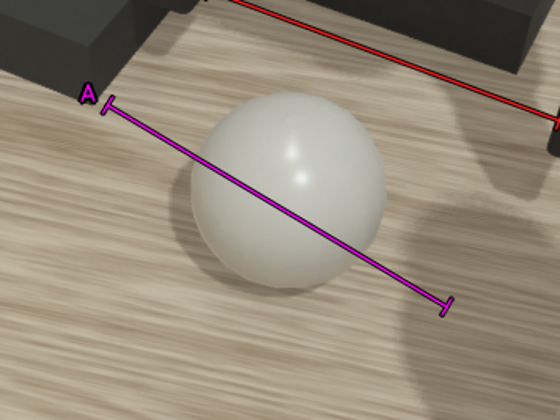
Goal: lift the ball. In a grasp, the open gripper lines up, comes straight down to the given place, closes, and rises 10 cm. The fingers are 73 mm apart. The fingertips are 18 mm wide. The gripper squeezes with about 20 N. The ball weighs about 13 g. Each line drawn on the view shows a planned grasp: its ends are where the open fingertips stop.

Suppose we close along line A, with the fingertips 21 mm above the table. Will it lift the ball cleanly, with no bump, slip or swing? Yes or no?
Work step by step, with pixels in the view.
Open fingertips: (107, 105) and (446, 306)
Way in: clear.
The fingers overlap it by 14 mm from their tips.
Width at the pads: 33 mm
Once gripped, the pads press on it about 10° from head-on.
Weight: about 13 g
Center of mass: (288, 190), 7 mm horizontally from the middle of where it's gripped
The pads can hold that.
Answer: Yes
